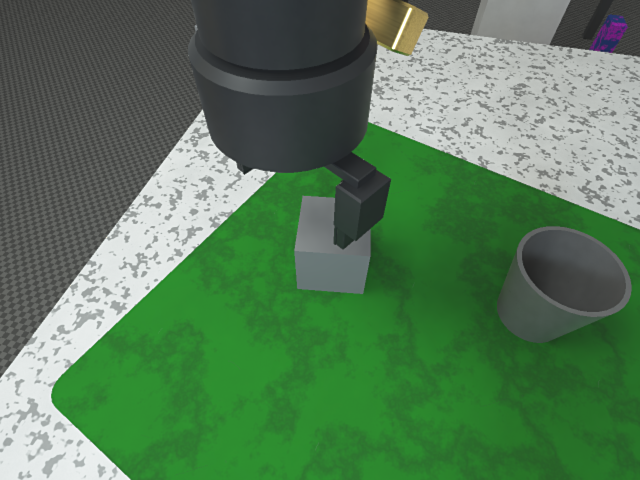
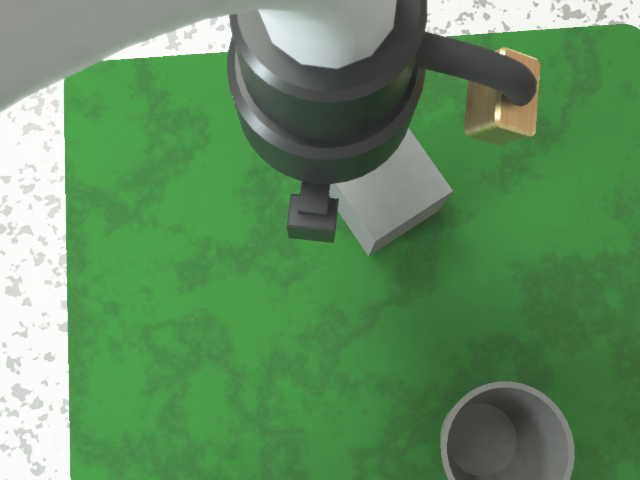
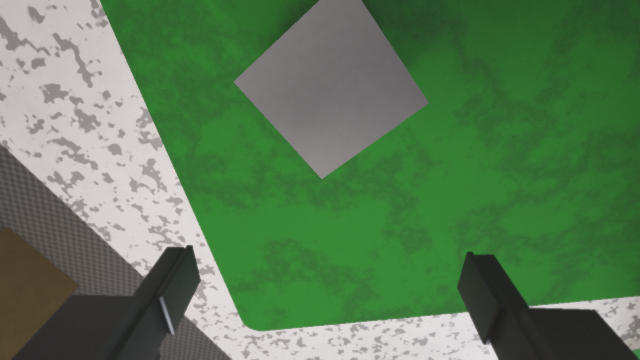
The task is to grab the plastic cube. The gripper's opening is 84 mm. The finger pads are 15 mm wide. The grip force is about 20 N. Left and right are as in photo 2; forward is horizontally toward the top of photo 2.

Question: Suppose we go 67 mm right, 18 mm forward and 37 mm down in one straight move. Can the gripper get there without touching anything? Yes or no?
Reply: Yes
